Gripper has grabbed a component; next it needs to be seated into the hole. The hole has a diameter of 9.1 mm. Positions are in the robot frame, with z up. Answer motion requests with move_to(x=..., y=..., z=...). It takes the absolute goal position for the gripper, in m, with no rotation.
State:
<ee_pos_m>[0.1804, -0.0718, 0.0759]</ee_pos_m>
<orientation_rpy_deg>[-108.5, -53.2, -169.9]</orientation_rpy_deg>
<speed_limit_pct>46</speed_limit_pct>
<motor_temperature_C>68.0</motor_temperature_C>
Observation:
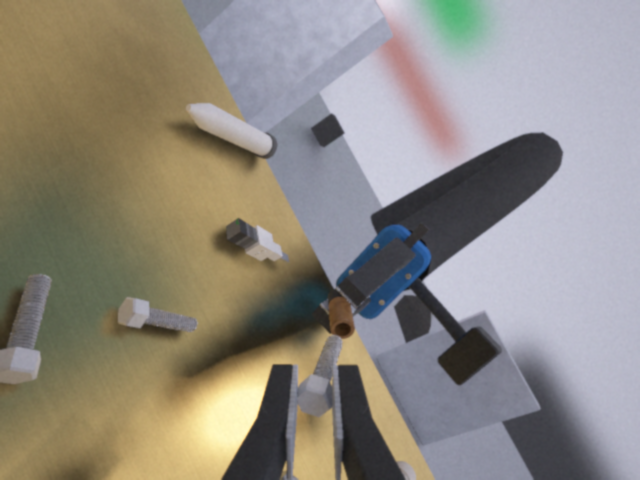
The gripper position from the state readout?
[0.1804, -0.0718, 0.0759]

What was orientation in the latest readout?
[-108.5, -53.2, -169.9]
